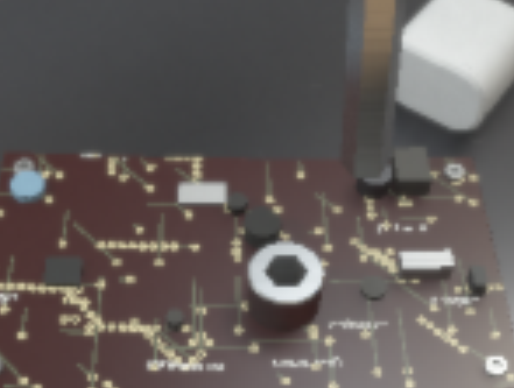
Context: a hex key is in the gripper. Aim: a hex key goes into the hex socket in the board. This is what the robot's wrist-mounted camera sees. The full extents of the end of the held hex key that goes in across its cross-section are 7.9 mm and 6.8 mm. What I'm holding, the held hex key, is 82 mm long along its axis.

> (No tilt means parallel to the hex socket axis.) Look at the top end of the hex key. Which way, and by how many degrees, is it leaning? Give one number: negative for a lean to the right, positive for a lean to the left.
+3°
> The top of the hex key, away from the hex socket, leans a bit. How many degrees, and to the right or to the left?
3° to the left
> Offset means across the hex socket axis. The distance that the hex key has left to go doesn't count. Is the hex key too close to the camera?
Yes.
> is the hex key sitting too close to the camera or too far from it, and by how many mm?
too close to the camera, 4.4 mm
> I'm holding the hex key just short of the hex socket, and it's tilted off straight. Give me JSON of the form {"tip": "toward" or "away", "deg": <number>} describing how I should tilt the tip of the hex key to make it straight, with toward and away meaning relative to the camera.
{"tip": "toward", "deg": 4}
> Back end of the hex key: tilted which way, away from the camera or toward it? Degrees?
Toward the camera, 4°
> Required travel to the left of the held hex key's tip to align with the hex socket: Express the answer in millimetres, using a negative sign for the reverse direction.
+11.0
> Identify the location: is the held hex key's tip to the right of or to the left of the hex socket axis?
right
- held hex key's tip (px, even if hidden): [365, 164]
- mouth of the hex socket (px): [286, 271]
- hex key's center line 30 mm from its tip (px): [375, 29]
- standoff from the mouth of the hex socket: 38.5 mm
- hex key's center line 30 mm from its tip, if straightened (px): [389, 22]
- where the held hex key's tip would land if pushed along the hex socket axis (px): [340, 297]
